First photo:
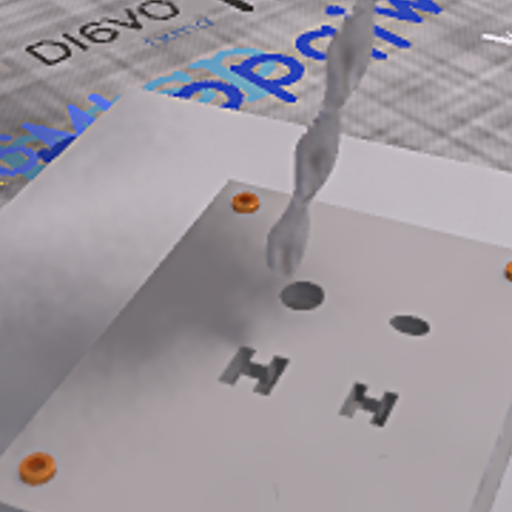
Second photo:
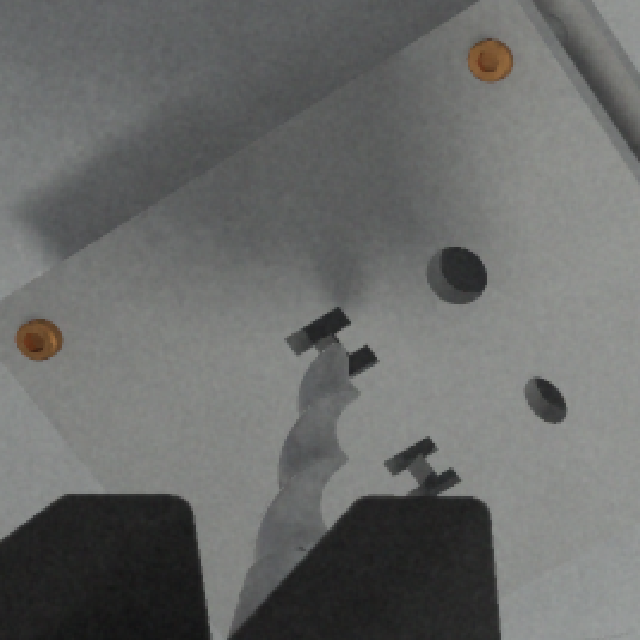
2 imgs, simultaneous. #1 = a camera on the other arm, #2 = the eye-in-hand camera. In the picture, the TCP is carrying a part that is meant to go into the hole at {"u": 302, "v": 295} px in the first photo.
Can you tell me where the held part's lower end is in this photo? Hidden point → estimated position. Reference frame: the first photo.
(278, 268)
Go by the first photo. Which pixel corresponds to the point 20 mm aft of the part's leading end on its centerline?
(324, 128)
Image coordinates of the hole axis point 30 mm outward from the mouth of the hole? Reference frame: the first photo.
(299, 113)
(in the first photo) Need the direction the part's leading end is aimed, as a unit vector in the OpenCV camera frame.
[-0.31, 0.82, 0.48]
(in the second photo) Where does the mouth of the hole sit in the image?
(456, 275)
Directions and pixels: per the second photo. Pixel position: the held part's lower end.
(335, 367)
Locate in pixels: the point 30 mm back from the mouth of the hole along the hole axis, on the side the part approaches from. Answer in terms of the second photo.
(314, 397)
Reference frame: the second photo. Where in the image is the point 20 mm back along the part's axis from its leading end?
(312, 465)
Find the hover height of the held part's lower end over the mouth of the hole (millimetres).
12.1
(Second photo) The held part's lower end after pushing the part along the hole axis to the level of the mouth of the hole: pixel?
(390, 321)
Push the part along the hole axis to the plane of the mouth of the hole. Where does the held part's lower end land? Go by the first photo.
(280, 336)
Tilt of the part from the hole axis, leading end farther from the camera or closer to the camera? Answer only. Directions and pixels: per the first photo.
Closer
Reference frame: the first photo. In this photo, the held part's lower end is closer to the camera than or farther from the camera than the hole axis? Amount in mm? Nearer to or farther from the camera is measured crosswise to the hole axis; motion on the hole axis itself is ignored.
8.3 mm closer
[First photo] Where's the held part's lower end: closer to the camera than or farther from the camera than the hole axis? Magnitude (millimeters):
8.3 mm closer
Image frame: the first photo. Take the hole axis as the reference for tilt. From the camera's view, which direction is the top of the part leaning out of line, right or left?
Right
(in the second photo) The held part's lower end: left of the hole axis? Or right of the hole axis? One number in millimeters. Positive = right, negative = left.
-7.4
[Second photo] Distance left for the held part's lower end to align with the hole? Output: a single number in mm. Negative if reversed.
-7.4
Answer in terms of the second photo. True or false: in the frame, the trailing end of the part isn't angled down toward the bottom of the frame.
False
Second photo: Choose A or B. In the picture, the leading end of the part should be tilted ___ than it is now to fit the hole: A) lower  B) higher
A
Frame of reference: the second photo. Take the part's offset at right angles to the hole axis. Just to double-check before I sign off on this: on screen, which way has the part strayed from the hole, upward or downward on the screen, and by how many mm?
Downward, 5.0 mm
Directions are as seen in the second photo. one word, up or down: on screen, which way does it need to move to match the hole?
up
